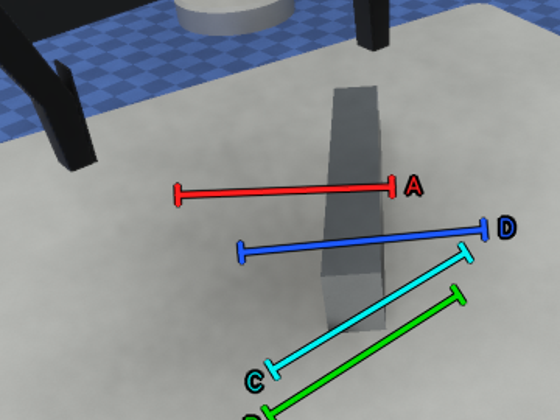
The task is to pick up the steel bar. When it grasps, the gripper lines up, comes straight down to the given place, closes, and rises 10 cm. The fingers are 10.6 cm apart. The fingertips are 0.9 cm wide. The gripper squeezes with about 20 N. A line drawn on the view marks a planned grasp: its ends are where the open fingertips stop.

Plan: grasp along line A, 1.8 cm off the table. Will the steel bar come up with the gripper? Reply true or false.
true
